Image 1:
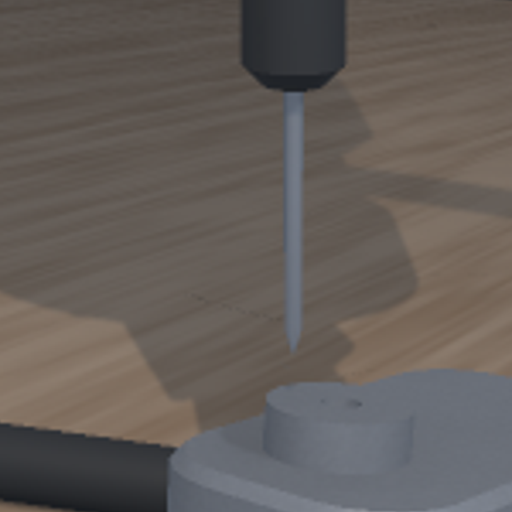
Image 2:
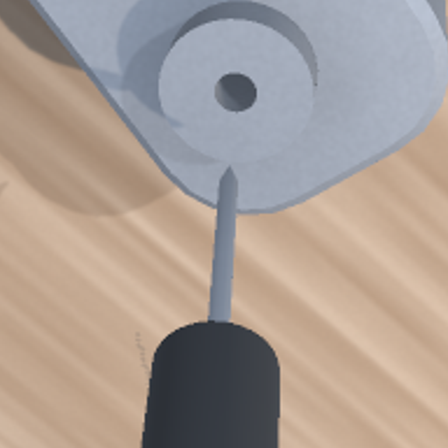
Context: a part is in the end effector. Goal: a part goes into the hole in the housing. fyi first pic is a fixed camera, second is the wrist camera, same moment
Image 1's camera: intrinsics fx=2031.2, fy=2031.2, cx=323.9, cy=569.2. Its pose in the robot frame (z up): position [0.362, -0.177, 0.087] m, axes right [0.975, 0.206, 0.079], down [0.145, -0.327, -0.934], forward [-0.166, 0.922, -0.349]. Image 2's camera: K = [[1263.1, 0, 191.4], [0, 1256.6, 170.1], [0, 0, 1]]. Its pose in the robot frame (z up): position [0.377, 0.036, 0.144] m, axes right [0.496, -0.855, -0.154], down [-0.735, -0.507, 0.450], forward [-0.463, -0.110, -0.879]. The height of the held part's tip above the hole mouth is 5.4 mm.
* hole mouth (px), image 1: [340, 402]
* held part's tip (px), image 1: [293, 352]
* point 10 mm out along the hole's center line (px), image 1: [349, 307]
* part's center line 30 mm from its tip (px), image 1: [293, 55]
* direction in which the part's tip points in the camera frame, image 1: [-0.01, 0.89, 0.46]
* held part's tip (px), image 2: [229, 167]
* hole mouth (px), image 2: [235, 92]
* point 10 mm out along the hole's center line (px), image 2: [222, 135]
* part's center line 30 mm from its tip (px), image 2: [215, 376]
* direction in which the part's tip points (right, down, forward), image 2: [0.06, -0.55, 0.84]
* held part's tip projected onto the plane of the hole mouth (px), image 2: [236, 143]
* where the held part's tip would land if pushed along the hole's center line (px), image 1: [289, 403]
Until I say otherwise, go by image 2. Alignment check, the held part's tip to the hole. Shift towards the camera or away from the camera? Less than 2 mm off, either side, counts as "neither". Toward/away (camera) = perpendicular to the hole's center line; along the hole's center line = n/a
towards
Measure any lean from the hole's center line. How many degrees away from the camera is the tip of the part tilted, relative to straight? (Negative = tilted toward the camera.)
-4.5°
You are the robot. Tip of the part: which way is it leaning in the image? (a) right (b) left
b
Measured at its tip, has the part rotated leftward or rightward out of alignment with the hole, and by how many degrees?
Leftward, 6.5°
